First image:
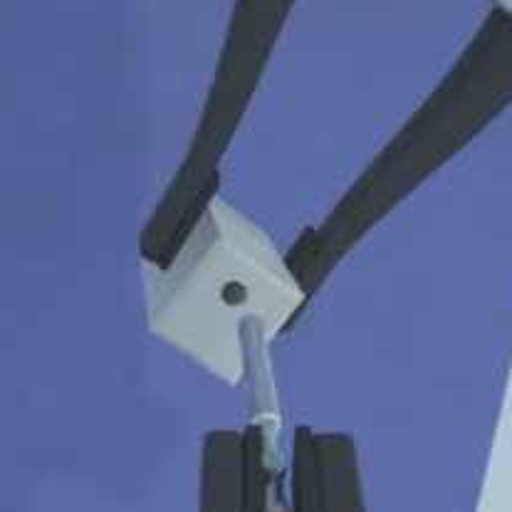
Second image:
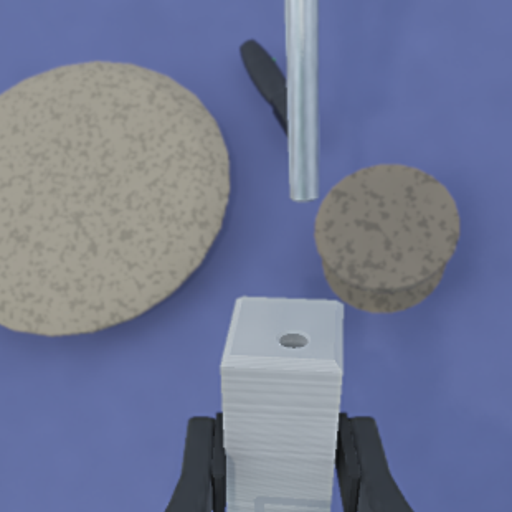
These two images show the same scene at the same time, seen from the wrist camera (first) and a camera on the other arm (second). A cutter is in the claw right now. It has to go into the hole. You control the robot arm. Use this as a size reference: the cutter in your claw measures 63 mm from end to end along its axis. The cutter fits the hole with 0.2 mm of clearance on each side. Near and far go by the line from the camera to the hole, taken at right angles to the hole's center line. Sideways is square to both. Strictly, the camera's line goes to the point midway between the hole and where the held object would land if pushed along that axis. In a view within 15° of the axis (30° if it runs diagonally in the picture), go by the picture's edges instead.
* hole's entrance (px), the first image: [234, 294]
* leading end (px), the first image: [250, 325]
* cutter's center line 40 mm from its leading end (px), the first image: [274, 482]
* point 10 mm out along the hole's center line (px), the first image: [241, 311]
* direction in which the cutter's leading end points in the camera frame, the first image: [-0.04, -0.57, 0.82]
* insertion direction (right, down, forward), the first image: [-0.09, -0.42, 0.90]
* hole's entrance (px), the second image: [293, 338]
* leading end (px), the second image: [305, 199]
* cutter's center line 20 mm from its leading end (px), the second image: [302, 21]
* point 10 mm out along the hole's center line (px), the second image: [295, 278]
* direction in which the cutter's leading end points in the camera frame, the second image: [0.06, 0.86, 0.51]
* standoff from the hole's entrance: 22 mm
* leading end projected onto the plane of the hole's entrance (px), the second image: [299, 343]
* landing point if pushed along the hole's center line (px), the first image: [234, 285]

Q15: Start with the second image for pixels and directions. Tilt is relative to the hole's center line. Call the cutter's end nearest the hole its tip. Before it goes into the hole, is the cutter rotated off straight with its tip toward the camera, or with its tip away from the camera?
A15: It's rotated with its tip toward the camera.

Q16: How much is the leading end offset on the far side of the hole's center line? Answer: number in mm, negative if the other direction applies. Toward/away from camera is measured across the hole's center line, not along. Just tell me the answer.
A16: -1

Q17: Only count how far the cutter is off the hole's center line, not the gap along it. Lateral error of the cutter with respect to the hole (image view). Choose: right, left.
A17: Right

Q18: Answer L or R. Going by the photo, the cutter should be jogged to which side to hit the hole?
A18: L

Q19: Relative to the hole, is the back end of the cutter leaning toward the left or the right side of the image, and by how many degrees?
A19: Toward the left side, 3 degrees

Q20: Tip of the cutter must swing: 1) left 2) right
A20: 1

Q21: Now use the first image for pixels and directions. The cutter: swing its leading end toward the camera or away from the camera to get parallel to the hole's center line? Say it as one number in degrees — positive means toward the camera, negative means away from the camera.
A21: -8

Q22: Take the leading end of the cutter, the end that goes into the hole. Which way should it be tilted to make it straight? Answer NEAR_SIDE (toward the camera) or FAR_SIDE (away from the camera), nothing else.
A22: FAR_SIDE
